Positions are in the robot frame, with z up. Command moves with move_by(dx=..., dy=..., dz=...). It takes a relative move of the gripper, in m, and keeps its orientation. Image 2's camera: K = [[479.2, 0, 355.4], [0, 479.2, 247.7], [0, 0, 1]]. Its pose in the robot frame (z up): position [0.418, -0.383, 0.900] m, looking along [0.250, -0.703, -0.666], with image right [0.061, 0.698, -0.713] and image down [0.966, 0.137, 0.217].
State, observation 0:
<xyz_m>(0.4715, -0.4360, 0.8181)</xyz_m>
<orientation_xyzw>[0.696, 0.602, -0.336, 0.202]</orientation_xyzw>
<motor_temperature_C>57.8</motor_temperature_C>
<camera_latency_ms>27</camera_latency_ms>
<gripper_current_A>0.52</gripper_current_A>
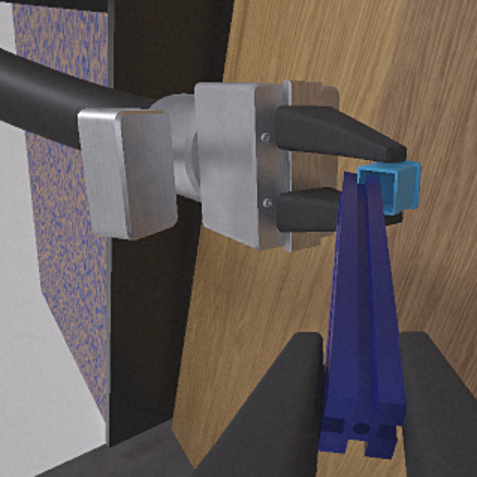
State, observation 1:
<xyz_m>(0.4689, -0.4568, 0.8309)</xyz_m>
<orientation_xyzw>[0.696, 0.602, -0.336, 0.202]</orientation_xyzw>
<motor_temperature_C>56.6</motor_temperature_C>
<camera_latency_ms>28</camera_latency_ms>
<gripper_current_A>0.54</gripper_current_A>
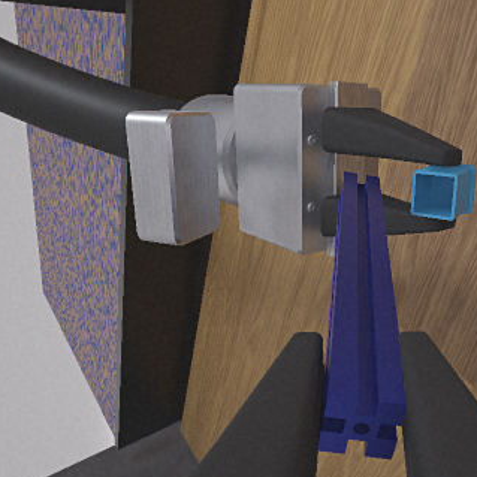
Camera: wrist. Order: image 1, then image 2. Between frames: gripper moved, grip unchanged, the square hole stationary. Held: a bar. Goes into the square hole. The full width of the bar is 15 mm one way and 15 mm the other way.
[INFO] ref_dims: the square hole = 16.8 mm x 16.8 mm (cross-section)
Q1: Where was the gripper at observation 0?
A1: (0.4715, -0.4360, 0.8181)
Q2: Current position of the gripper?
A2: (0.4689, -0.4568, 0.8309)
